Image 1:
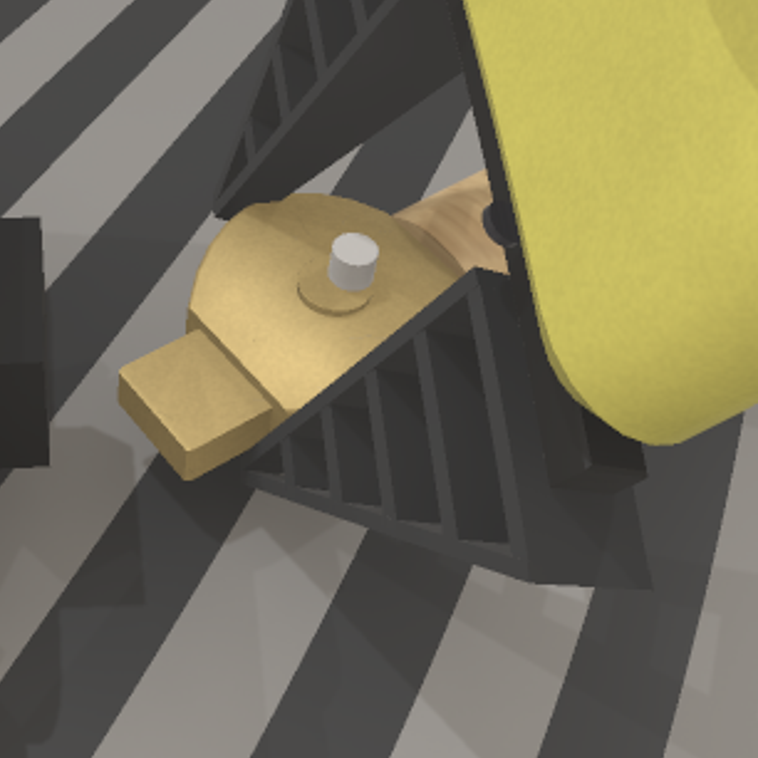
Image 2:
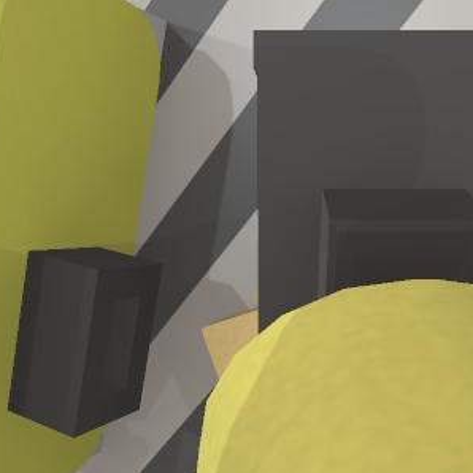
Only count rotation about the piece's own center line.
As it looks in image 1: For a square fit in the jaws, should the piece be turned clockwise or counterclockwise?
Clockwise
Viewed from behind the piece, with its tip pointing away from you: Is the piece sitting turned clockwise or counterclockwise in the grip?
Clockwise
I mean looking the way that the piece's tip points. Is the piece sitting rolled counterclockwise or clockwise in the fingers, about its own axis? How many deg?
Clockwise, 19°
